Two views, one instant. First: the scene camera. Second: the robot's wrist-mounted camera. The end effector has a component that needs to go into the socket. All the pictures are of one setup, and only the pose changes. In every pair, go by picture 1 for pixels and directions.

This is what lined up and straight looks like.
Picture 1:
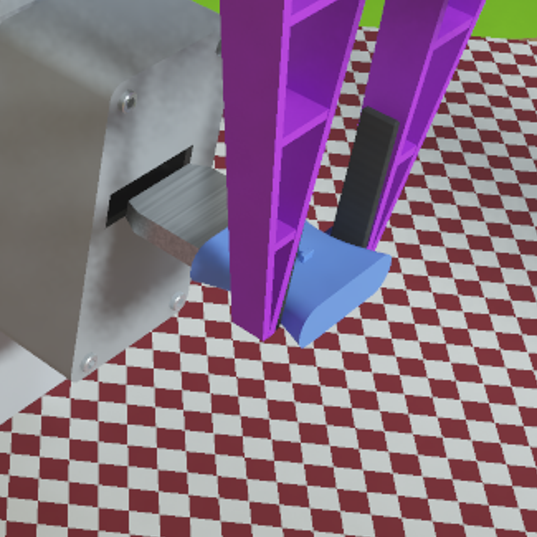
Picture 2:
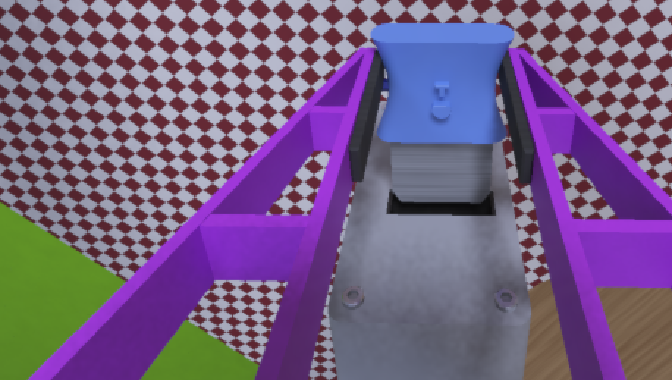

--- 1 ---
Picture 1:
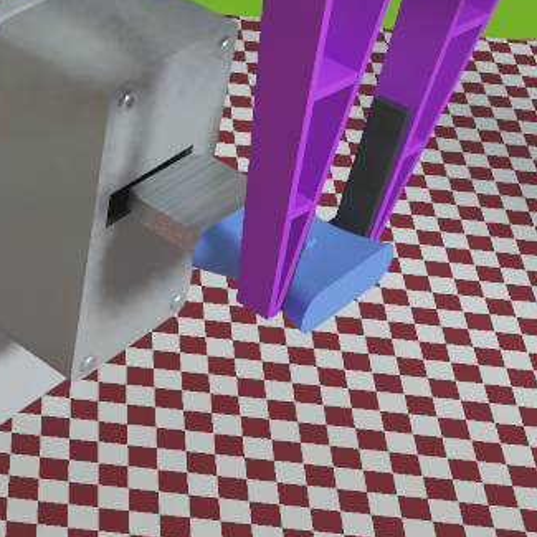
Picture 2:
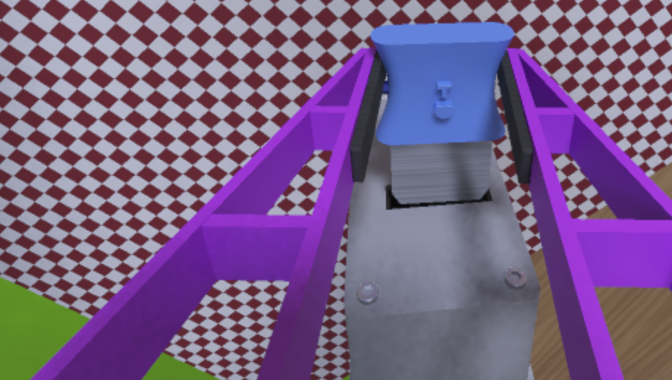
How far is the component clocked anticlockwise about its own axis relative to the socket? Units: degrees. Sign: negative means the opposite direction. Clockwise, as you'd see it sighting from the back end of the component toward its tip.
-2
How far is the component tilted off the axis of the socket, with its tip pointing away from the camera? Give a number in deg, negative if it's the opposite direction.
0
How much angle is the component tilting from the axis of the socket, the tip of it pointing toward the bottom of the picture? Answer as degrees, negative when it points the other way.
0
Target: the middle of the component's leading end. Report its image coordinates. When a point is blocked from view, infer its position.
(159, 179)
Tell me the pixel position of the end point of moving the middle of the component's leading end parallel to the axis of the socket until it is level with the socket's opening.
(151, 174)
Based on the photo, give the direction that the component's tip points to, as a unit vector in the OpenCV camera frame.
[-0.68, -0.44, 0.59]
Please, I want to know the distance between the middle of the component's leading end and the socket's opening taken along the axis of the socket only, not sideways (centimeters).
0.23 cm

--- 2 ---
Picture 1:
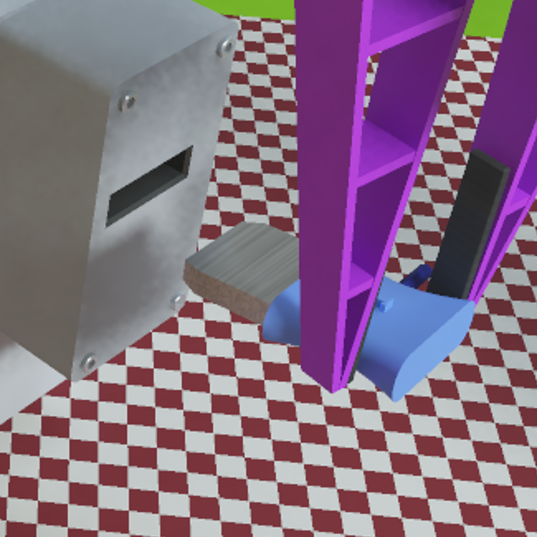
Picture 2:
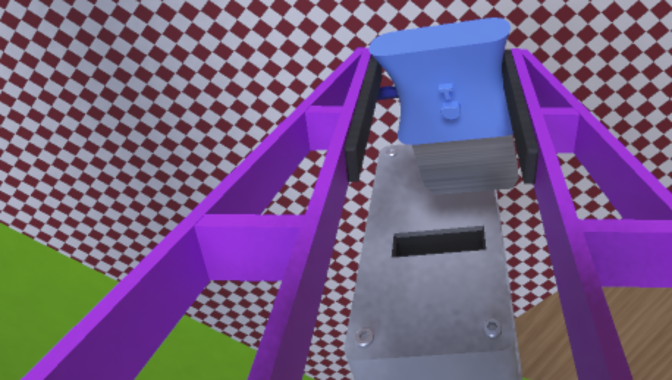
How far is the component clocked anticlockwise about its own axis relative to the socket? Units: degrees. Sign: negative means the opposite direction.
-5
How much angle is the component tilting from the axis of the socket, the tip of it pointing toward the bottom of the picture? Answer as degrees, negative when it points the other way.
6
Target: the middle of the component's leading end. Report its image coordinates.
(212, 249)
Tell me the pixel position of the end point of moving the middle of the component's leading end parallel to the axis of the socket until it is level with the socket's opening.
(113, 190)
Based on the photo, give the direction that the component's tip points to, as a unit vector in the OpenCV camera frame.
[-0.73, -0.34, 0.59]
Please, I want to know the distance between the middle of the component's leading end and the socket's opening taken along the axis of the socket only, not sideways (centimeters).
2.78 cm

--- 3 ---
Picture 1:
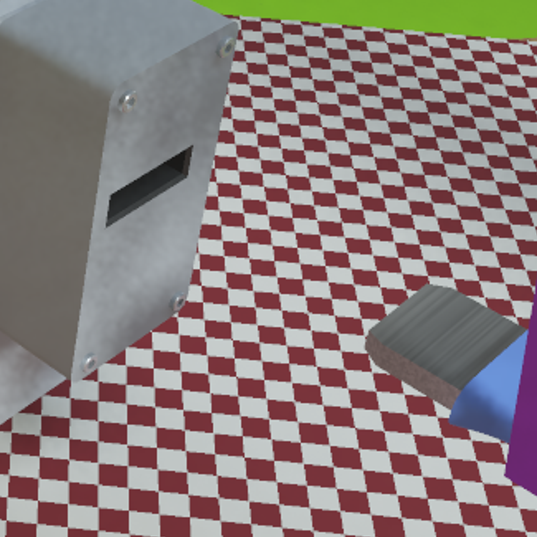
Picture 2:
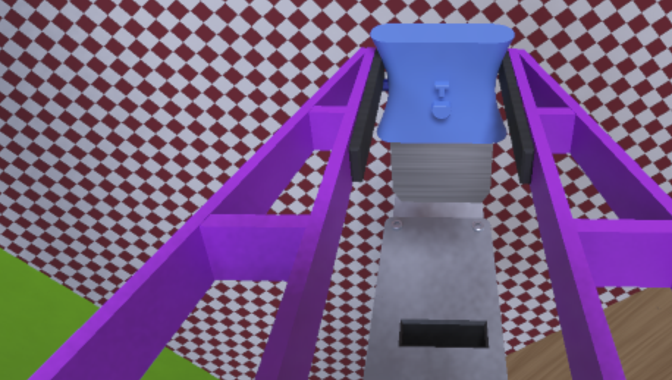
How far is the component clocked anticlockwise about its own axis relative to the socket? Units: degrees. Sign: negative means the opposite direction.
0
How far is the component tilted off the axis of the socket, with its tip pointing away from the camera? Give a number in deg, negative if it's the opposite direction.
0
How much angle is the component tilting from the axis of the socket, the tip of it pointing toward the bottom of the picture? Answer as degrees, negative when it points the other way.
0
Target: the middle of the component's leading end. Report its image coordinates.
(395, 315)
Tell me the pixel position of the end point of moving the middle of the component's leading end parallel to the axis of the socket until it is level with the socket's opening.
(154, 175)
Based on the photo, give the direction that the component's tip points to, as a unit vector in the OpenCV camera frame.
[-0.68, -0.44, 0.58]
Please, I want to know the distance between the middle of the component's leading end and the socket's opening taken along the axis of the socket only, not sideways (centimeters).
6.44 cm

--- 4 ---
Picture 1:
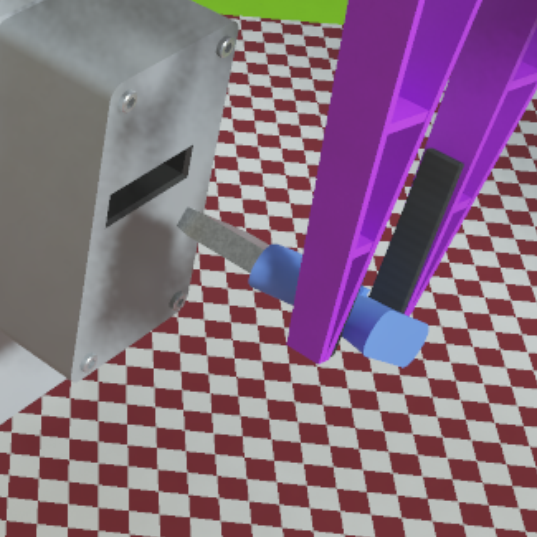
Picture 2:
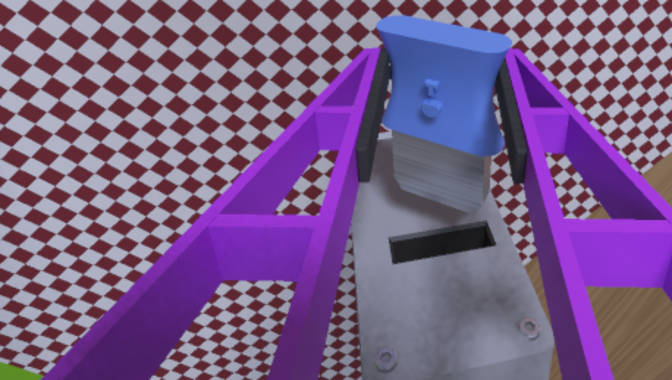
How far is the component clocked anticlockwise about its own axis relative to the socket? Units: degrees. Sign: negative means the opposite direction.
-37
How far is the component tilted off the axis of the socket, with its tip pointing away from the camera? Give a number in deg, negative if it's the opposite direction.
0
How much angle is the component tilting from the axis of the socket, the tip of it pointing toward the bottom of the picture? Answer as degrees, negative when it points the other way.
0
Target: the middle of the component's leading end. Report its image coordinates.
(201, 224)
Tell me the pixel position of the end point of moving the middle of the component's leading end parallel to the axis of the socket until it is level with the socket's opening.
(148, 193)
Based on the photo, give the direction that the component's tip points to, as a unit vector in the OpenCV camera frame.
[-0.68, -0.44, 0.59]
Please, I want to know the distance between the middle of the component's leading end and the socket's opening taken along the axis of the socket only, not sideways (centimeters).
1.56 cm
